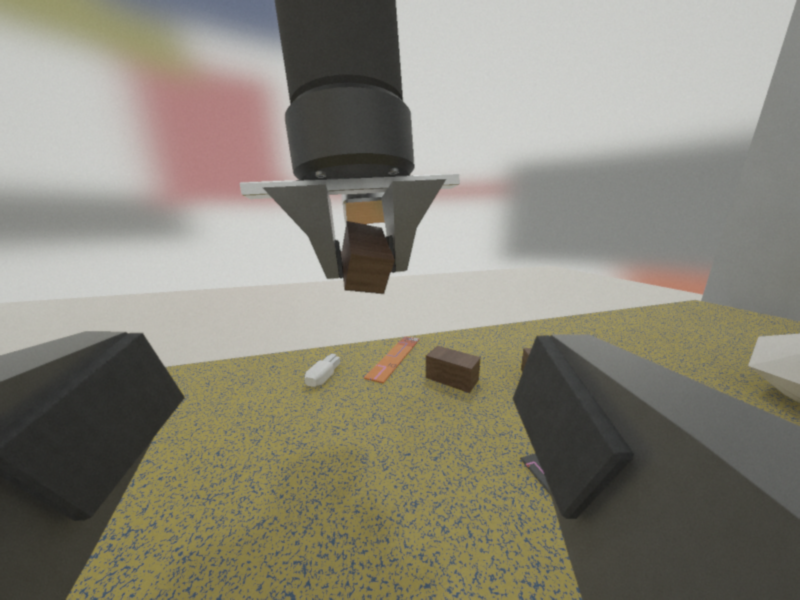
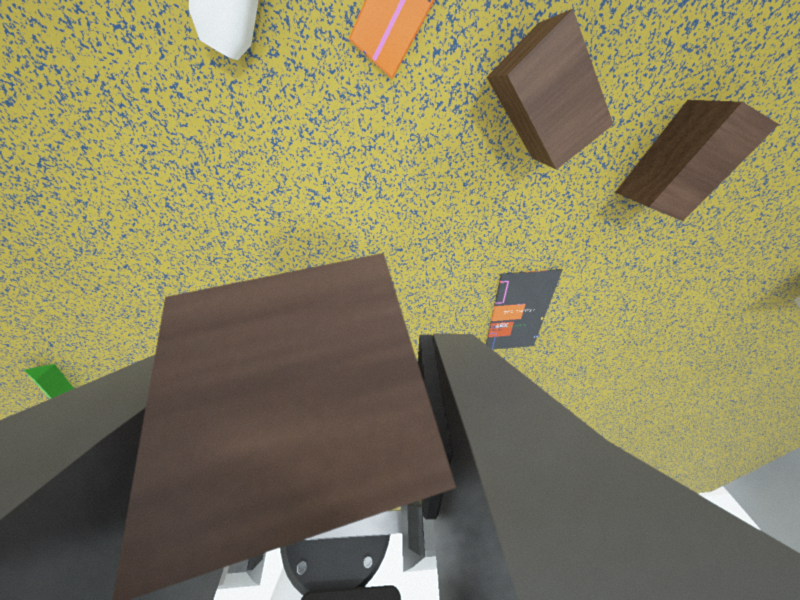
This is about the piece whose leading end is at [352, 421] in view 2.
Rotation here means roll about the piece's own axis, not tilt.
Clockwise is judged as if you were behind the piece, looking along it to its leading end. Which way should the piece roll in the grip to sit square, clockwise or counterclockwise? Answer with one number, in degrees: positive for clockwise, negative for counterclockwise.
15

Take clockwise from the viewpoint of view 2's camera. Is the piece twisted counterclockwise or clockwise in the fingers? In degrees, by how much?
15 deg counterclockwise
